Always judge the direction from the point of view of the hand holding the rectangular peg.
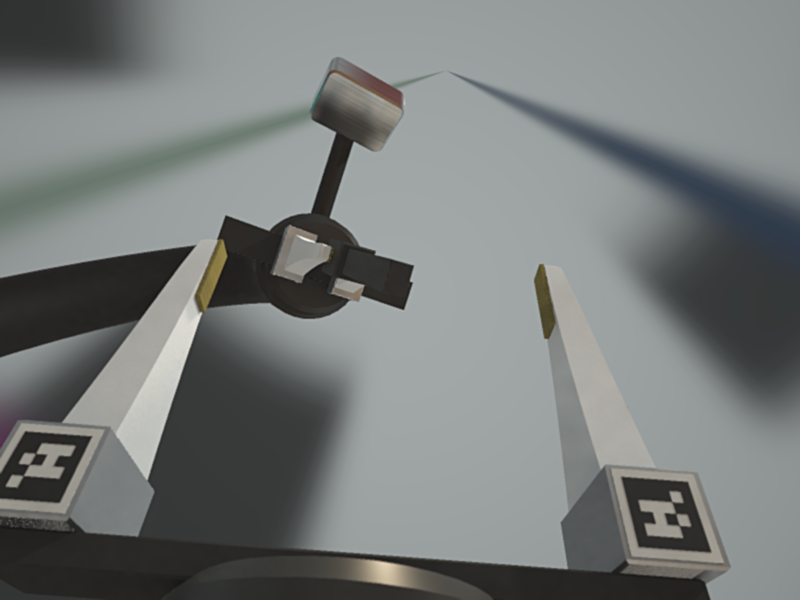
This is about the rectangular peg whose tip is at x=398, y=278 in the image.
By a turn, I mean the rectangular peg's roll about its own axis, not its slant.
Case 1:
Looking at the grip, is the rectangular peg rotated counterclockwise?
no
